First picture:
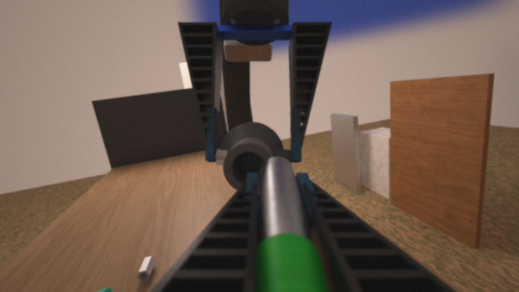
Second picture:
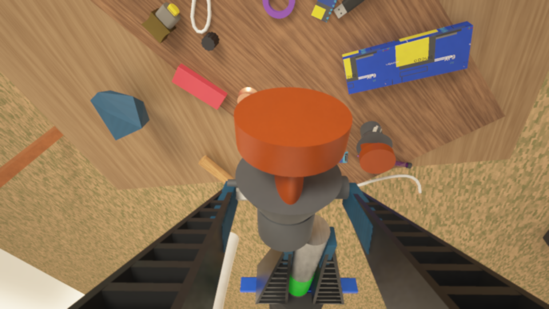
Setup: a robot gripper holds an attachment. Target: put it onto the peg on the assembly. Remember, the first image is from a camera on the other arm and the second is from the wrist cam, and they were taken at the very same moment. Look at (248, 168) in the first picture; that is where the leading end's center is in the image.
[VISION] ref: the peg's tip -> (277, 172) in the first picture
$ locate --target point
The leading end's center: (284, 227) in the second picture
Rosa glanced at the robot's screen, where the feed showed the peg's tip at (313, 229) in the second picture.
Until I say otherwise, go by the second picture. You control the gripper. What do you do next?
Tilt the attachment's rear end 3° right and 8° toward the camera, pivoting on its leading end. Move the attachment 17.1 mm right and 5.1 mm away from the camera. Then push it straight on.
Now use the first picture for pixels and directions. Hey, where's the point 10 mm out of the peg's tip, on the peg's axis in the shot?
(276, 166)
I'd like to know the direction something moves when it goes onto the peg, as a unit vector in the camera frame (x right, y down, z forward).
[-0.02, 0.32, -0.95]
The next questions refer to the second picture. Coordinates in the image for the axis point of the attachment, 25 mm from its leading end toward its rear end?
(286, 199)
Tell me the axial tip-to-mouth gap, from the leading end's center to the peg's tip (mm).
3.4
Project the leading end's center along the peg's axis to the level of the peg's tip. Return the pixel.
(284, 229)
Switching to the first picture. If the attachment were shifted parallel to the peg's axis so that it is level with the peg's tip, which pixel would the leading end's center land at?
(248, 170)
